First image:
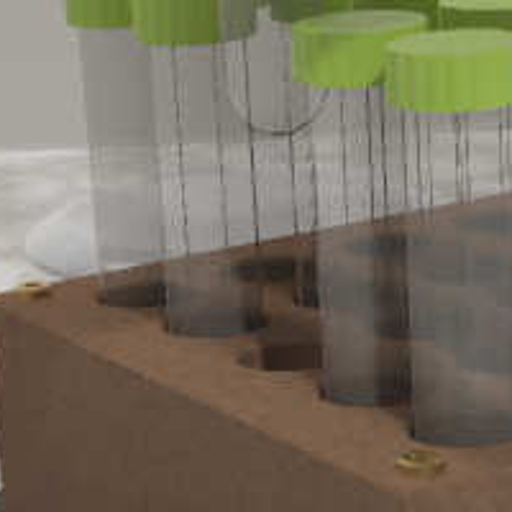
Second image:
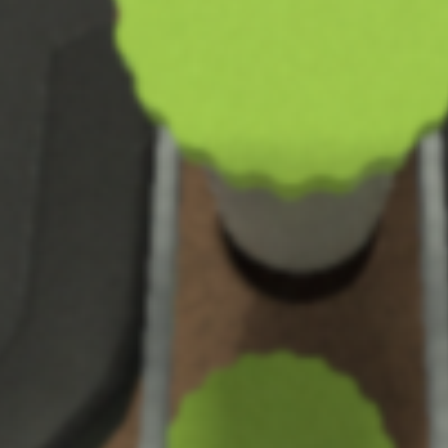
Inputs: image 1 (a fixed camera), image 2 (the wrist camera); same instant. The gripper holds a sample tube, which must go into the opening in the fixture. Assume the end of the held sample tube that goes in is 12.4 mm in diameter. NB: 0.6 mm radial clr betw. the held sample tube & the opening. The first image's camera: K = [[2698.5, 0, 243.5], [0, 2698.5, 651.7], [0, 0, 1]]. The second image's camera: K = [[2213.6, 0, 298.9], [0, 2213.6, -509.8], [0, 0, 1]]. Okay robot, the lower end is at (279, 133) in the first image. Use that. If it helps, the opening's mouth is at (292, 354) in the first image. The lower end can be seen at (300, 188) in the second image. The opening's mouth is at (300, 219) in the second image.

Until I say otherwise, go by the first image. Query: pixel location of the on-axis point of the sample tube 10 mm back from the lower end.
(274, 50)
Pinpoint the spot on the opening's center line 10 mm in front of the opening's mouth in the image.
(288, 276)
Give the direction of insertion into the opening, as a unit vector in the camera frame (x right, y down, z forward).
[0.06, 0.92, 0.38]
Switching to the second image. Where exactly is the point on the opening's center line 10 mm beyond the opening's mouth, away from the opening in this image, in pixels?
(300, 208)
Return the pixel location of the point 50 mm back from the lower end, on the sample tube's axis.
(299, 88)
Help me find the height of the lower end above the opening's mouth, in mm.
27.7 mm
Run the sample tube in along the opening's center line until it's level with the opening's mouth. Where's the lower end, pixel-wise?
(299, 222)
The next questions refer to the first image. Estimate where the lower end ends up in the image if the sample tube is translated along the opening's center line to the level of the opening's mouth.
(292, 354)
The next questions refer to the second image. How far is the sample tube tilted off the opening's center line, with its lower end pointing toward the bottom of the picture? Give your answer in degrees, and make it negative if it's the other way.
0
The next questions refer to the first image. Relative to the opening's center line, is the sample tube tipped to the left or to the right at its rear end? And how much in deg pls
0 degrees
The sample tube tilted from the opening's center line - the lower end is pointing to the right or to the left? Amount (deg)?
0 degrees
